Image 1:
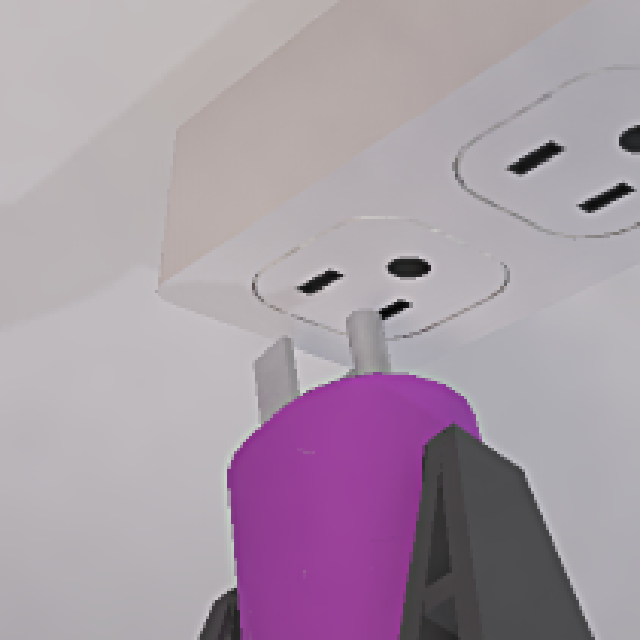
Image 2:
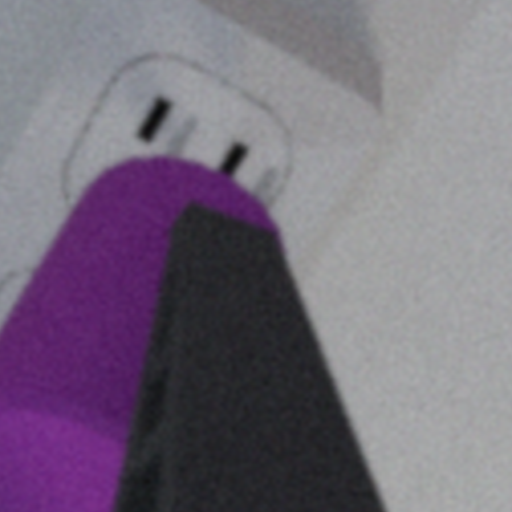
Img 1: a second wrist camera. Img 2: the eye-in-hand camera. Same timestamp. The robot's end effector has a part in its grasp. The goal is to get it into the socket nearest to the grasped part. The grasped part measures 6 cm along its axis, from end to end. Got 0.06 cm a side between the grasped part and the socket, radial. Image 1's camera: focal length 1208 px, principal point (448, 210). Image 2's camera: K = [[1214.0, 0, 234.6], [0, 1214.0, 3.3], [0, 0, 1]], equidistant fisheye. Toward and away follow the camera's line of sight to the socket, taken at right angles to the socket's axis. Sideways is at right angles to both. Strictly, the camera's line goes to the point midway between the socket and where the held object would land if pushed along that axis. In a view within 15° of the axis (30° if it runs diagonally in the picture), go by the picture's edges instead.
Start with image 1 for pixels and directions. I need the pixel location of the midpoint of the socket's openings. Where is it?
(380, 283)
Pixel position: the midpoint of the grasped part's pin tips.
(333, 342)
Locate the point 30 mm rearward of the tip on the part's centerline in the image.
(368, 544)
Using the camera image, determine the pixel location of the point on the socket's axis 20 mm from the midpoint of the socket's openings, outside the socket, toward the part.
(378, 421)
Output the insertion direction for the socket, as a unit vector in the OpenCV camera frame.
[-0.02, -0.85, 0.53]
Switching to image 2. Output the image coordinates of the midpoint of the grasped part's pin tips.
(206, 181)
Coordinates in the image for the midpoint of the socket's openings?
(175, 170)
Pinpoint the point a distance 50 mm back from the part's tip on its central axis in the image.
(83, 441)
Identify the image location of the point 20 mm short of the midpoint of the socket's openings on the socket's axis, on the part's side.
(149, 224)
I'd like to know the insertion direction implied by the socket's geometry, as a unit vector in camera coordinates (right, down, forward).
[0.12, -0.22, 0.97]
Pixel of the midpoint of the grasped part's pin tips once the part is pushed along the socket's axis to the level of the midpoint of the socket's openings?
(214, 160)
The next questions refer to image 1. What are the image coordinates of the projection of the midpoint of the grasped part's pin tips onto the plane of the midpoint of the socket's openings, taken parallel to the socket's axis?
(335, 286)
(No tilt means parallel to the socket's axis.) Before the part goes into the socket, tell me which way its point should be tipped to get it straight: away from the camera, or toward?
Toward
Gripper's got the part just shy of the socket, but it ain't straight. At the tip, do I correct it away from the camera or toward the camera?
Toward
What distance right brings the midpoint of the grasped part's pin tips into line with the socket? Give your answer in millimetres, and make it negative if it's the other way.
6
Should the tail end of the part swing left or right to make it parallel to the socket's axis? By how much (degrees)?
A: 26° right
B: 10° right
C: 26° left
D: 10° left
D
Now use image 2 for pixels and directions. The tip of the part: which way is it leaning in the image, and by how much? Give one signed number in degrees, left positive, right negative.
-2°
